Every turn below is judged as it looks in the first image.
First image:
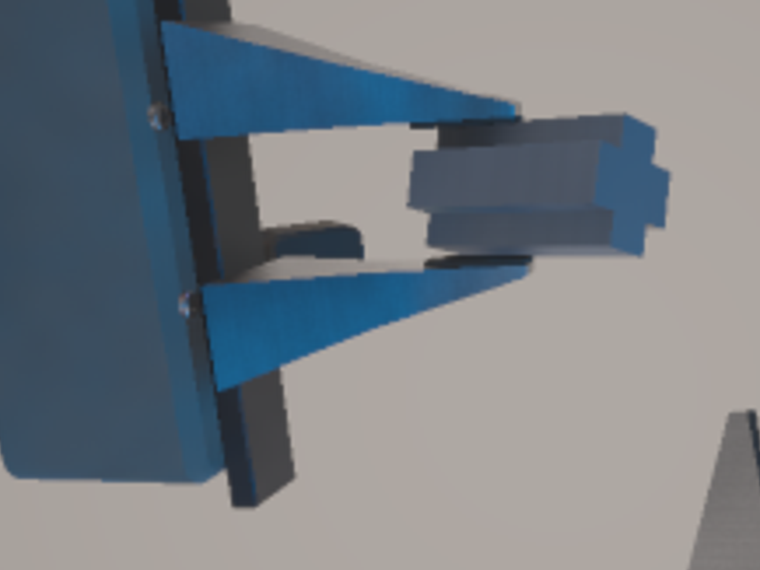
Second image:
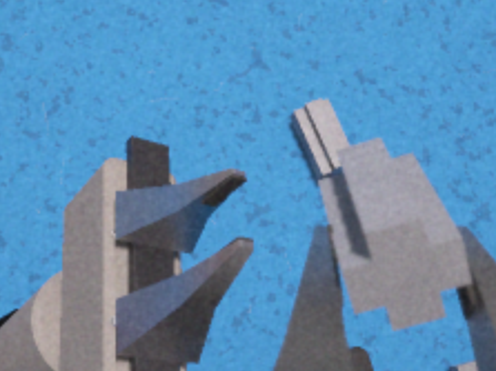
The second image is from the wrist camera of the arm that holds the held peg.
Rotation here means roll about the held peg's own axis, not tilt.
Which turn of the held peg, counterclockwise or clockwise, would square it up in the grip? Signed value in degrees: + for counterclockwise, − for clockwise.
19

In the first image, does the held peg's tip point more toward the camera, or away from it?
Toward

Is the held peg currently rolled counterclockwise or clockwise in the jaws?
Clockwise
